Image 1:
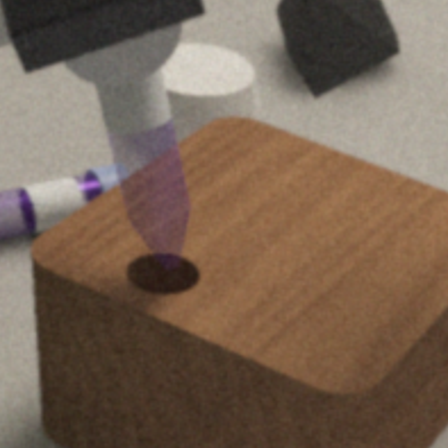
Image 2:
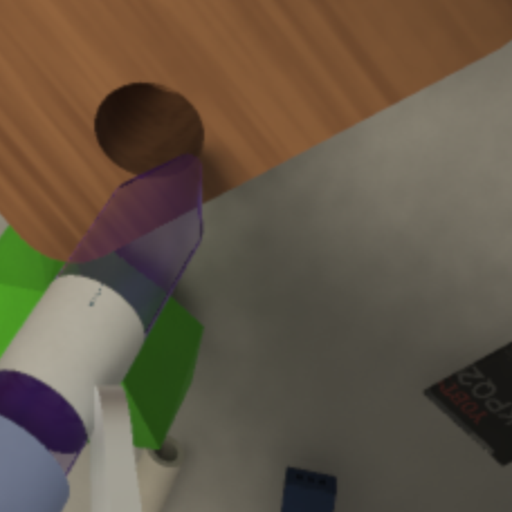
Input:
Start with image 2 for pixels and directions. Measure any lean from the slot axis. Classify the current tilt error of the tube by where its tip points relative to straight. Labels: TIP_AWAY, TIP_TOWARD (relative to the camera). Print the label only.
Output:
TIP_TOWARD
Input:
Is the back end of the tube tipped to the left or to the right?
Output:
left
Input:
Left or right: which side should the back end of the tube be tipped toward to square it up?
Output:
Right
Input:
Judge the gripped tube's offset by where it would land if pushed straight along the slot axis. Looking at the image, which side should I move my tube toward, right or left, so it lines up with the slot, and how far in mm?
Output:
Left, 5.8 mm
